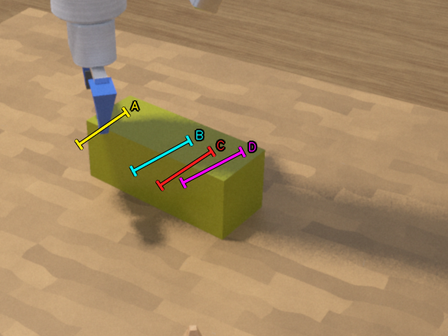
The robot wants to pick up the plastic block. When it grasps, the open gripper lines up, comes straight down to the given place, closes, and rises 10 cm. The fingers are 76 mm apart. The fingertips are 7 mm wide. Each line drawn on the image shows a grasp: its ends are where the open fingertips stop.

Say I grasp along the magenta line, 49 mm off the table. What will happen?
It swings in the fingers, since they grip too far from its center of mass.
